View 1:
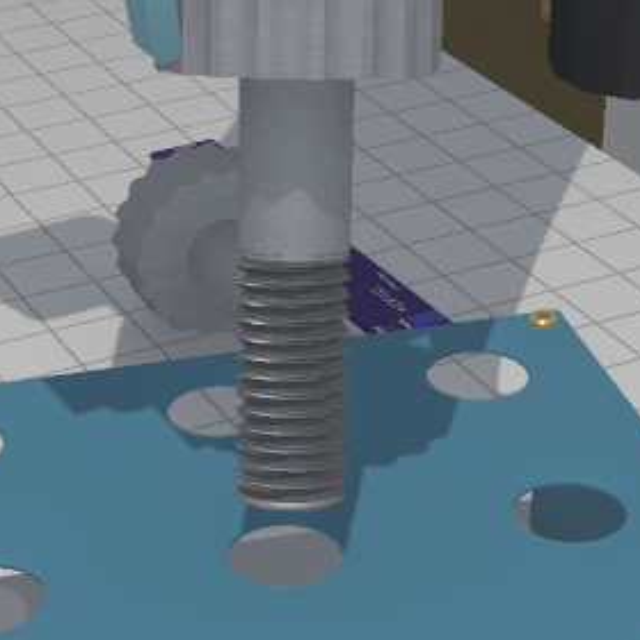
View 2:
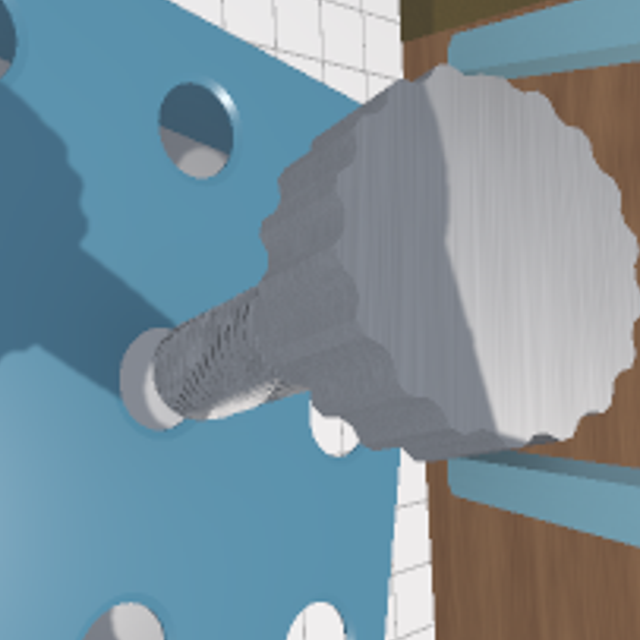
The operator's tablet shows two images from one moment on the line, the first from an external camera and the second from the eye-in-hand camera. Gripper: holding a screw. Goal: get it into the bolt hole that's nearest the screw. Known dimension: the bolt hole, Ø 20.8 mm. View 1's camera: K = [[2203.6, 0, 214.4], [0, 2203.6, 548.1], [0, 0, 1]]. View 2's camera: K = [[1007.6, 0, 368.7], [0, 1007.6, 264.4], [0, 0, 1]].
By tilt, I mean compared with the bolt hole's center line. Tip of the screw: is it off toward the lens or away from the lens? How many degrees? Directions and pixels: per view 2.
Away from the lens, 16°
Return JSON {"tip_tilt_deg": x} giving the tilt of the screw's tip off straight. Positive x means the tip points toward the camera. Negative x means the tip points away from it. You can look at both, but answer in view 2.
{"tip_tilt_deg": -16}
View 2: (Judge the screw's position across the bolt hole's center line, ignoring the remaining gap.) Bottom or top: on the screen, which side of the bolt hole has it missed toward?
top
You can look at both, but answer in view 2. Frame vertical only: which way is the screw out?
Toward the top
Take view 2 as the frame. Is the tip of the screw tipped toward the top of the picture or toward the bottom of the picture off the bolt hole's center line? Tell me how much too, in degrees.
down, 8 degrees
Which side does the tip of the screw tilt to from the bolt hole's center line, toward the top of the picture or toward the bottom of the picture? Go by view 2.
down
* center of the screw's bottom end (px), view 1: [290, 498]
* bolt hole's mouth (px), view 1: [284, 550]
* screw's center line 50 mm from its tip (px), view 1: [294, 215]
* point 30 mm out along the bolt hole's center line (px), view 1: [282, 404]
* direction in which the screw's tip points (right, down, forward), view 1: [-0.01, 0.96, 0.27]
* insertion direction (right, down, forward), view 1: [0.03, 0.83, 0.55]
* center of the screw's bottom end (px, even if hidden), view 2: [197, 371]
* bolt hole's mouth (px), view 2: [164, 378]
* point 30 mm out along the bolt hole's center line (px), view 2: [266, 376]
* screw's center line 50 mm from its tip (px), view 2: [326, 320]
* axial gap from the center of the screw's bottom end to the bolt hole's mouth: 10.5 mm
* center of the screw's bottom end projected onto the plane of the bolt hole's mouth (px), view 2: [164, 372]
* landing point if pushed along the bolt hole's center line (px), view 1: [290, 548]
